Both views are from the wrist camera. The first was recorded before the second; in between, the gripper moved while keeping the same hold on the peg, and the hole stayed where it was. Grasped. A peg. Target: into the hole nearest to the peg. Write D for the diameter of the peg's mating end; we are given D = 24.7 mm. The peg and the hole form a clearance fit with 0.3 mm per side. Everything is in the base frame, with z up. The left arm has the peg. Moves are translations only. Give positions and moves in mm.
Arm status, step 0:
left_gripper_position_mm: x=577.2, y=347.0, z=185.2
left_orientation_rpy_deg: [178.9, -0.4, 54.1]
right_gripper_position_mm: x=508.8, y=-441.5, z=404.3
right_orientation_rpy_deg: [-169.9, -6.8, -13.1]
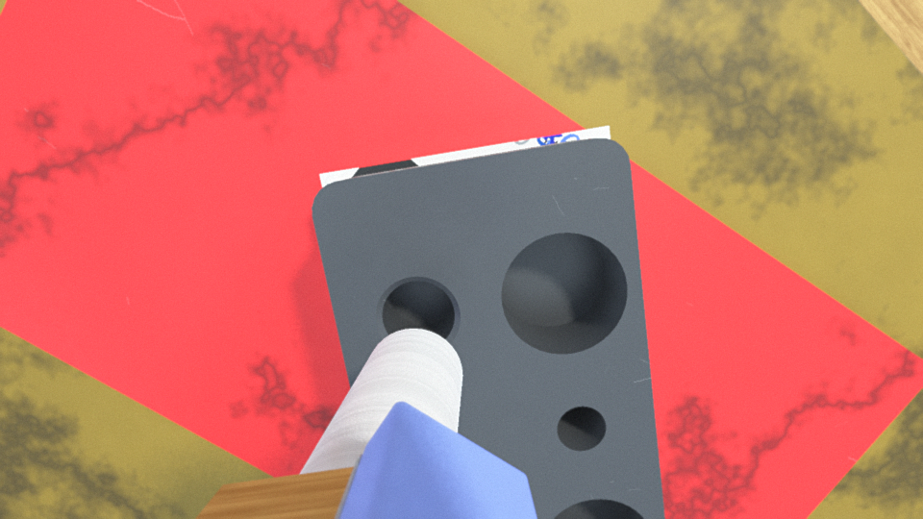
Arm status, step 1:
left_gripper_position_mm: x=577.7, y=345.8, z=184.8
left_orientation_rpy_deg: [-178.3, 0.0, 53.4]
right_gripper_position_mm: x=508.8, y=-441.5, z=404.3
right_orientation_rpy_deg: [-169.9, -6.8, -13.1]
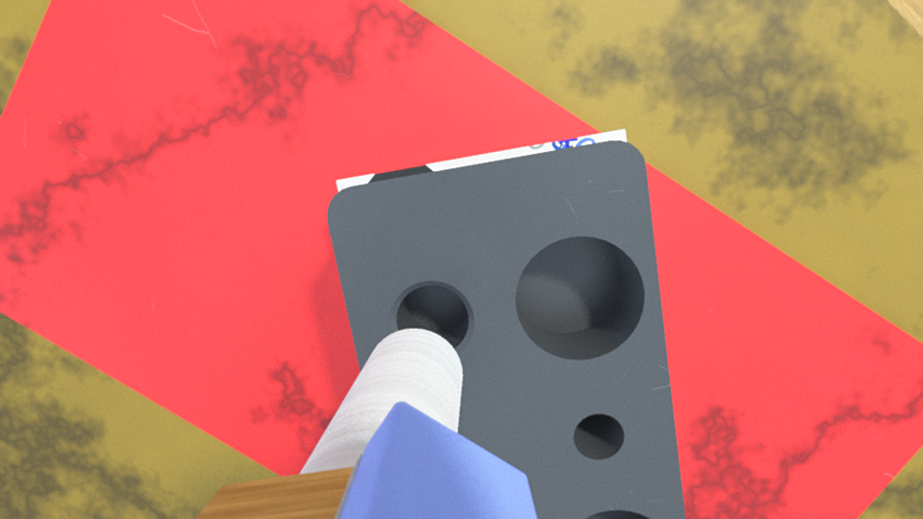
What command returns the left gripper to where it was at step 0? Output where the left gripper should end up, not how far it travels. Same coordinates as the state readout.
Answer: x=577.2, y=347.0, z=185.2

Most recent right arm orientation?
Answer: [-169.9, -6.8, -13.1]

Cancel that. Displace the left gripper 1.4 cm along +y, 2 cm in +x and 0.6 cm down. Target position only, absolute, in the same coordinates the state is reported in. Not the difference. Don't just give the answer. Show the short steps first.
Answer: Now at x=577.7, y=345.8, z=184.8
Move by x=20.0, y=14.0, z=-6.0
x: 577.7 + 20.0 = 597.7
y: 345.8 + 14.0 = 359.8
z: 184.8 - 6.0 = 178.8
Final answer: x=597.7, y=359.8, z=178.8
